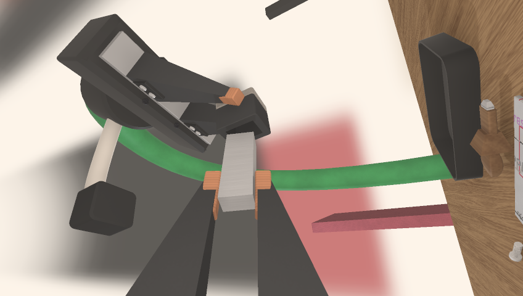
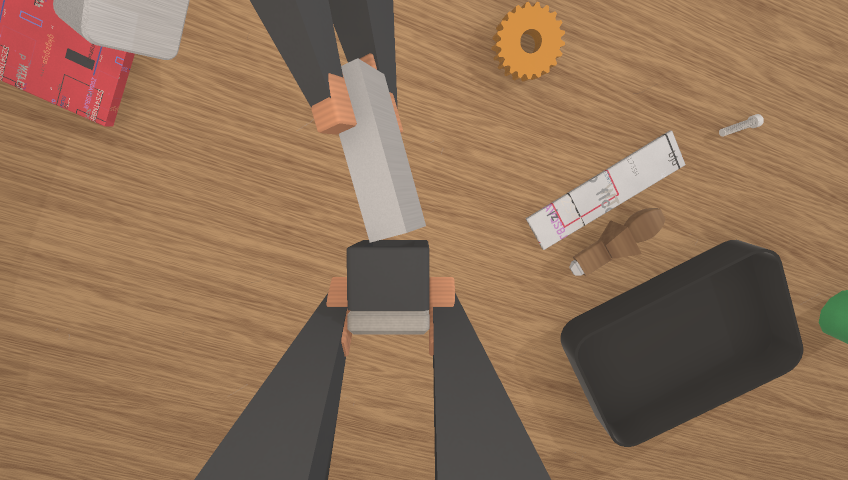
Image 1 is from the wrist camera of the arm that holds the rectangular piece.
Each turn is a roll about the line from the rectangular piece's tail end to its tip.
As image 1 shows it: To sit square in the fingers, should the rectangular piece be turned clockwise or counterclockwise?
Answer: Clockwise

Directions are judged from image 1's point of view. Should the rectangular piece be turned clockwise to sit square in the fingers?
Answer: Yes
